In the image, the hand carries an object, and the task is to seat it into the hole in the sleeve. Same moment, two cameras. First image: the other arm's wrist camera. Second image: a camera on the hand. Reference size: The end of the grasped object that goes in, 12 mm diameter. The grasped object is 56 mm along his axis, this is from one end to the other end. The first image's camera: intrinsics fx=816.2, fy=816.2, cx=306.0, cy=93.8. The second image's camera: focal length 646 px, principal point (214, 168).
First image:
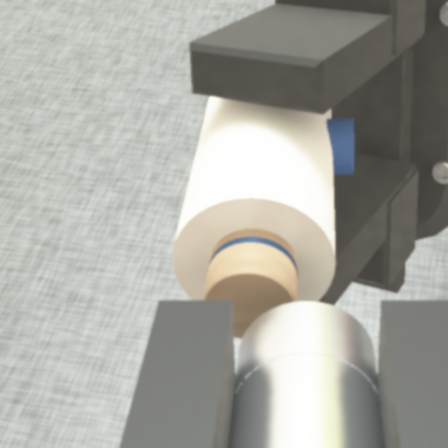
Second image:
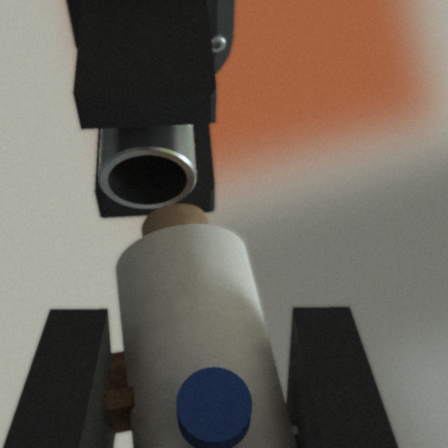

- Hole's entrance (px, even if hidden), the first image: (306, 355)
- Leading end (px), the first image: (249, 307)
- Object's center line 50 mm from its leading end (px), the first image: (269, 110)
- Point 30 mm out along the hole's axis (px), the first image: (306, 227)
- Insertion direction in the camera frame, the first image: [0.00, 0.38, -0.92]
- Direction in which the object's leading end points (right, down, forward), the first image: [-0.01, 0.48, -0.88]
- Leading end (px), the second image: (174, 223)
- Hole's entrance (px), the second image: (147, 181)
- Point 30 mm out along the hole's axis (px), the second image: (149, 344)
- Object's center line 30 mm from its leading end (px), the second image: (203, 385)
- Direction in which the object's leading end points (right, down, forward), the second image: [-0.18, -0.75, 0.64]
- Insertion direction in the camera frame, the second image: [-0.07, -0.77, 0.64]
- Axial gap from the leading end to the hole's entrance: 4.1 mm
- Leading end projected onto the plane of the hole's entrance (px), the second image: (173, 205)
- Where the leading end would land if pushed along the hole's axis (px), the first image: (247, 328)
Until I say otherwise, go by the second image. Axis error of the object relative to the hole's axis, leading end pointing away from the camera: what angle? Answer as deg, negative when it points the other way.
1
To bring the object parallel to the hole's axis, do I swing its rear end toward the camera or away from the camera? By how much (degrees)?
Away, 1°
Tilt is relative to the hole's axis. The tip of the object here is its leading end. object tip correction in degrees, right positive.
6
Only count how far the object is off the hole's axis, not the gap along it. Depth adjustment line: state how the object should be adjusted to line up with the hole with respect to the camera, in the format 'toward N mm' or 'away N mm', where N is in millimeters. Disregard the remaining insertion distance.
toward 7.1 mm
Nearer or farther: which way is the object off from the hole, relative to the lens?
Farther
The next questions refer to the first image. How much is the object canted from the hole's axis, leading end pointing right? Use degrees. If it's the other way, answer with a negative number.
0
